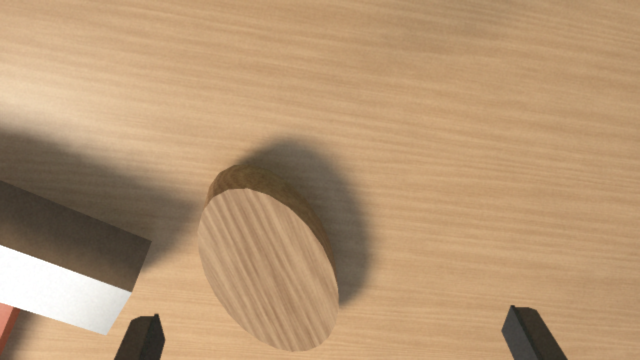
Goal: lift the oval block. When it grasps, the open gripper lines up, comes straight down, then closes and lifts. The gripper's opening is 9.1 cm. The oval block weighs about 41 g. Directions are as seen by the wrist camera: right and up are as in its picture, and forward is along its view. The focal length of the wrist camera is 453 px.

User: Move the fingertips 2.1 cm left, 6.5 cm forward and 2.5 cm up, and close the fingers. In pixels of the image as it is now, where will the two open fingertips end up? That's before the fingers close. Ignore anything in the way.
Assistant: (167, 211) and (391, 208)

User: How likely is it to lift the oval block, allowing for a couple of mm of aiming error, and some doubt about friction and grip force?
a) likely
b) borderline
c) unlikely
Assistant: a

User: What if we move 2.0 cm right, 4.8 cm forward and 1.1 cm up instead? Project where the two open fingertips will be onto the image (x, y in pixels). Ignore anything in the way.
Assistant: (262, 252) and (505, 248)

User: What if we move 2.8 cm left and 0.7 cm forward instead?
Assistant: (68, 318) and (396, 310)

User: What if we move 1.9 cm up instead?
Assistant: (162, 254) and (505, 248)

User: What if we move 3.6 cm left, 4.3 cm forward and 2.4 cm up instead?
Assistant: (103, 220) and (358, 216)

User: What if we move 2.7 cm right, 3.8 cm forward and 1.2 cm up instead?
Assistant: (279, 254) and (537, 249)
